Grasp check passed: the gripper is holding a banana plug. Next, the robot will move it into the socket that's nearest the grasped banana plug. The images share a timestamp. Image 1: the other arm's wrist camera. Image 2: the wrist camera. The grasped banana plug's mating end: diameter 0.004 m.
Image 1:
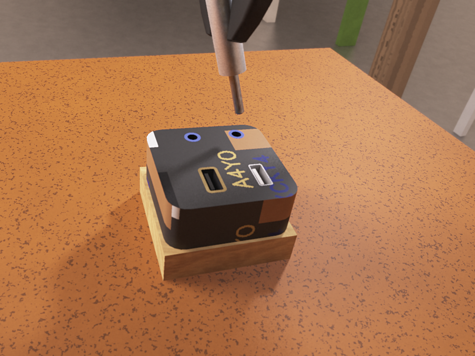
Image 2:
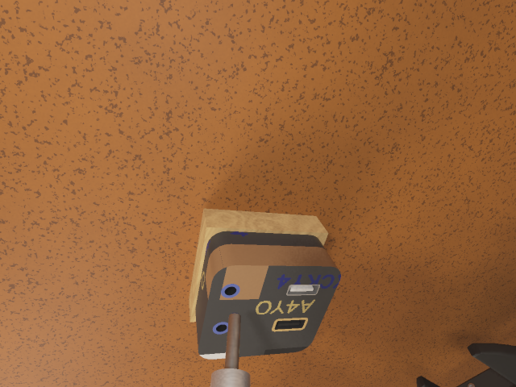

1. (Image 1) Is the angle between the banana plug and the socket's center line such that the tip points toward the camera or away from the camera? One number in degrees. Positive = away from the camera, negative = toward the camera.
-4
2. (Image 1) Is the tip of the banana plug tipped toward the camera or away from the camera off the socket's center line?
Toward
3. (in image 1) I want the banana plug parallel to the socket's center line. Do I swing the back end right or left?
Right
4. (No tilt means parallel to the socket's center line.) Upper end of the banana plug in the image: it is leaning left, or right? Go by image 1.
left
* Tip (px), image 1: [239, 113]
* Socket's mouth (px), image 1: [236, 134]
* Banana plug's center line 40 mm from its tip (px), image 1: [223, 13]
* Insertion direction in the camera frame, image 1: [-0.14, 0.79, 0.60]
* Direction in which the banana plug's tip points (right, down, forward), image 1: [0.16, 0.84, 0.52]
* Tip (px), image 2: [235, 314]
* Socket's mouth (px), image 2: [230, 290]
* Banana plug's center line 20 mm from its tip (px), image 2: [230, 383]
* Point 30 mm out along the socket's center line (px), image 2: [247, 374]
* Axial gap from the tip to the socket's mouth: 10.3 mm
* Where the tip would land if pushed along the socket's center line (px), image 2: [230, 290]
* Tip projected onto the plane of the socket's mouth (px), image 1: [236, 134]
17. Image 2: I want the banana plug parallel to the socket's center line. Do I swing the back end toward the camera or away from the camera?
Toward
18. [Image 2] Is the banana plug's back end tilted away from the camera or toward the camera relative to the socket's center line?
Away
